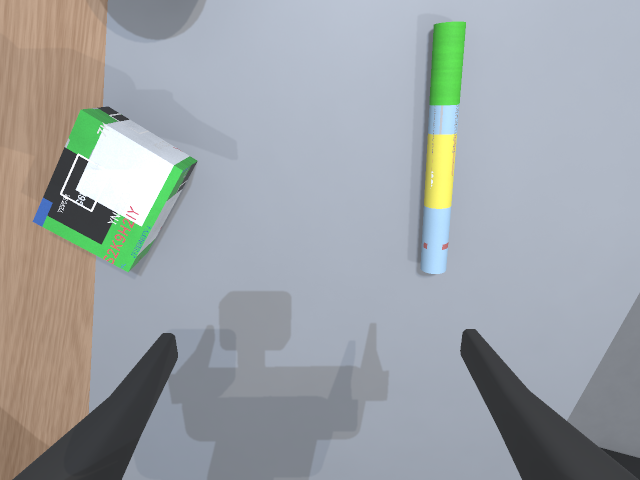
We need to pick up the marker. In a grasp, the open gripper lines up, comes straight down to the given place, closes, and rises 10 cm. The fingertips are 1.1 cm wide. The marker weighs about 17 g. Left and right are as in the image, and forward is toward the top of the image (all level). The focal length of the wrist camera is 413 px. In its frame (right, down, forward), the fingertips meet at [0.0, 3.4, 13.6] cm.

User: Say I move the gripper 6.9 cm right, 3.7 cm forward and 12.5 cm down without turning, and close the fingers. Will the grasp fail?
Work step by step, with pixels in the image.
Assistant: Open fingertips: [355, 164] and [516, 162]
Their height above the table: 0.8 cm
Way in: clear.
The fingers overlap it by 0.8 cm from their tips.
Width at the pads: 1.5 cm
Once gripped, the pads press on it about 5° from head-on.
Weight: about 17 g
Center of mass: [440, 158], 0.3 cm horizontally from the middle of where it's gripped
The pads can hold that.
Answer: No

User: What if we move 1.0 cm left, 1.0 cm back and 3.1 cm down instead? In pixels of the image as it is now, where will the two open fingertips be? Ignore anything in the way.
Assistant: [178, 321] and [407, 318]

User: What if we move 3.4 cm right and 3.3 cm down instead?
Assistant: [287, 297] and [518, 294]

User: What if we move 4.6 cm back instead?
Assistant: [192, 451] and [446, 448]

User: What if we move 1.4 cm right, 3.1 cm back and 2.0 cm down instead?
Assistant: [236, 382] and [469, 379]
